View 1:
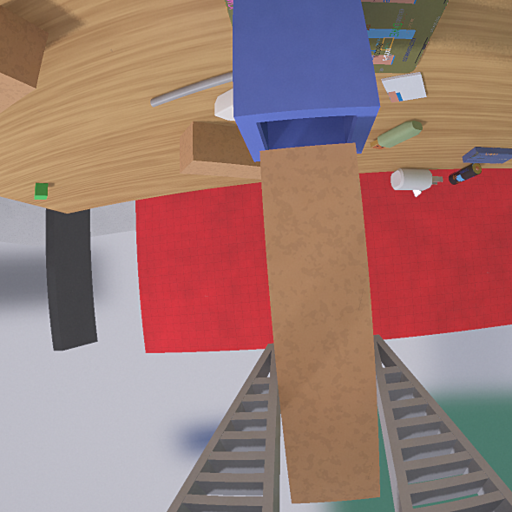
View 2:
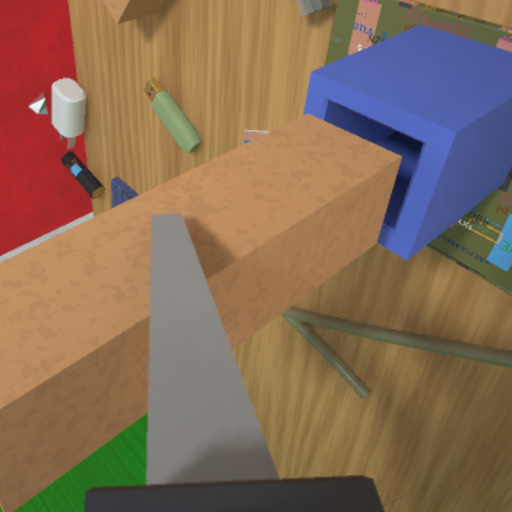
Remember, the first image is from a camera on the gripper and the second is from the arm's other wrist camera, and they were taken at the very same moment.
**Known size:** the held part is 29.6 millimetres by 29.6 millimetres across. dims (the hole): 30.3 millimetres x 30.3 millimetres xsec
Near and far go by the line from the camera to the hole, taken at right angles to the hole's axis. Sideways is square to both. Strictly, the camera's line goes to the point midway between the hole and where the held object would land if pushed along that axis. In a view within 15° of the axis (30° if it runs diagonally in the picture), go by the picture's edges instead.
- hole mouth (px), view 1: [307, 136]
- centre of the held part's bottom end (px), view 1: [308, 161]
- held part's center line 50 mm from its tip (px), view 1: [320, 306]
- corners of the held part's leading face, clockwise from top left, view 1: [259, 150], [355, 142], [348, 170], [271, 176]
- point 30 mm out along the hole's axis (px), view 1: [314, 219]
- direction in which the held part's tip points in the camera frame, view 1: [-0.08, -1.00, 0.01]
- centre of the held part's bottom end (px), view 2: [341, 177]
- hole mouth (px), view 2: [358, 165]
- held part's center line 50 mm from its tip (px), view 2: [215, 254]
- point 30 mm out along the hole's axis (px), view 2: [292, 205]
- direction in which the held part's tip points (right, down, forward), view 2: [0.79, -0.37, 0.49]
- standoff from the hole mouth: 9.5 mm
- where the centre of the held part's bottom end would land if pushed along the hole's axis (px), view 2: [361, 165]
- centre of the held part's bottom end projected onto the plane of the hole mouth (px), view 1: [306, 135]
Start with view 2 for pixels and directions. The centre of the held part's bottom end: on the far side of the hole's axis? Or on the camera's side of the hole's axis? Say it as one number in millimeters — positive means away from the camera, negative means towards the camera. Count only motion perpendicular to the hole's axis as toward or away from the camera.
-0.8
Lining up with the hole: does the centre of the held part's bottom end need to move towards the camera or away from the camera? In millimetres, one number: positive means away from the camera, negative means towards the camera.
0.8
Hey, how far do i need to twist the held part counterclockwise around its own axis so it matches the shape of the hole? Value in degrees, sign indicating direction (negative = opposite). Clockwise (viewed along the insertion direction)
-1.4
